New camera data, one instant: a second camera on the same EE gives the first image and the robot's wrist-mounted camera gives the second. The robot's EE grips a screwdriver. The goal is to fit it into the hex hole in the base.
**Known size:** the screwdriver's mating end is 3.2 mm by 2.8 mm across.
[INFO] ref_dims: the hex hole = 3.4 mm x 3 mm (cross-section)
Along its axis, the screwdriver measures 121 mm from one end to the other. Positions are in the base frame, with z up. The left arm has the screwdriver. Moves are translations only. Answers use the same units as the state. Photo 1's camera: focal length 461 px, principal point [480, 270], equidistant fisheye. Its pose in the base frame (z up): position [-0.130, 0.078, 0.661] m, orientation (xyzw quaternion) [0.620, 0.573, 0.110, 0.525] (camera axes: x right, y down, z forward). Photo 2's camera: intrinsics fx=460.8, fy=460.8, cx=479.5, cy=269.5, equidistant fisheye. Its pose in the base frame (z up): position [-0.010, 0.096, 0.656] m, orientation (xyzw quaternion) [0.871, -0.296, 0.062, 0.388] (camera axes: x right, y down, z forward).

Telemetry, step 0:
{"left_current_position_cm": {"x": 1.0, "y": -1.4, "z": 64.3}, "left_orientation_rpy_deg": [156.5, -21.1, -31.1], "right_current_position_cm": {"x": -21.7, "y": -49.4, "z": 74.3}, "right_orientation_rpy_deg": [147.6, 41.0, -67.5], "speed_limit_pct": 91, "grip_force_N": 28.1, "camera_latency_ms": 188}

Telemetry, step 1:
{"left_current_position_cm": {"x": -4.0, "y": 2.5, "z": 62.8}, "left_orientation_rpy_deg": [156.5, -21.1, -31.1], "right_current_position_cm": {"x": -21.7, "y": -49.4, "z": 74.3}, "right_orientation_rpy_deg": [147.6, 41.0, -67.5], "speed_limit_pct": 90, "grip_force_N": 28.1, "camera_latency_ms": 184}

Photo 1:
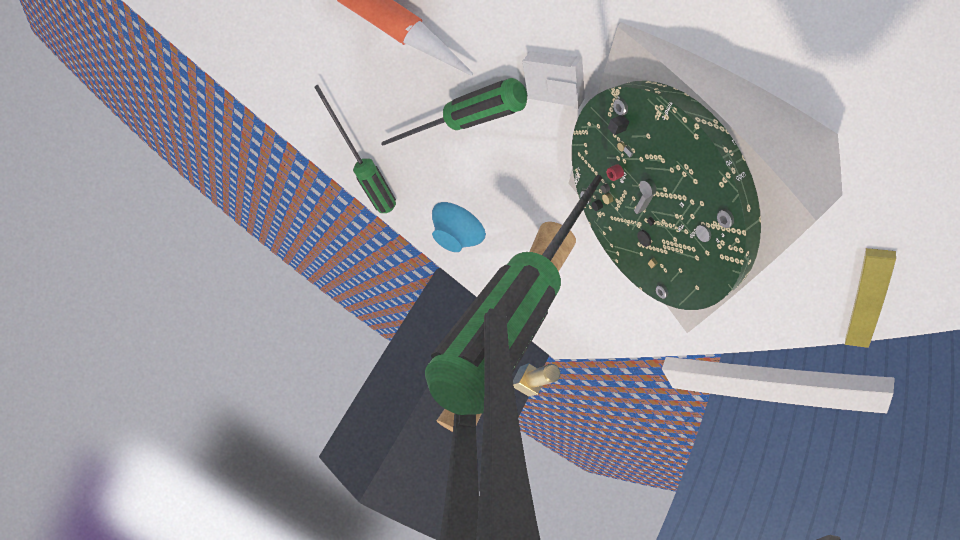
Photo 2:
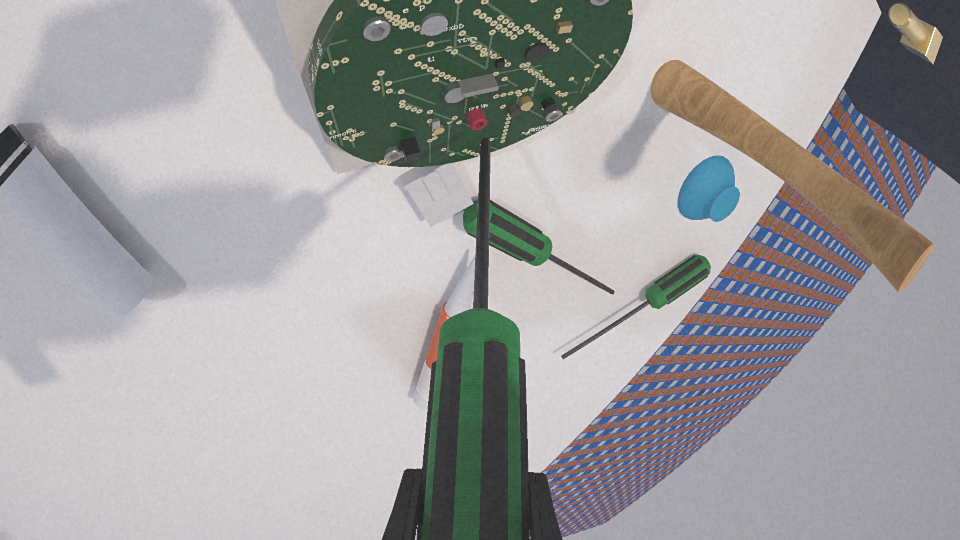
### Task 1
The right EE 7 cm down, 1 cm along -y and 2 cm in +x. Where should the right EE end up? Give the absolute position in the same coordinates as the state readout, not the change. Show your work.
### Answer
Now at {"x": -21.7, "y": -49.4, "z": 74.3}
Move by {"x": 2.0, "y": -1.0, "z": -7.0}
x: -21.7 + 2.0 = -19.7
y: -49.4 - 1.0 = -50.4
z: 74.3 - 7.0 = 67.3
Final answer: {"x": -19.7, "y": -50.4, "z": 67.3}

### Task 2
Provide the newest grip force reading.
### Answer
28.1 N

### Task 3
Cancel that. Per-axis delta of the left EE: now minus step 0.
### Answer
{"x": -5.0, "y": 3.9, "z": -1.5}
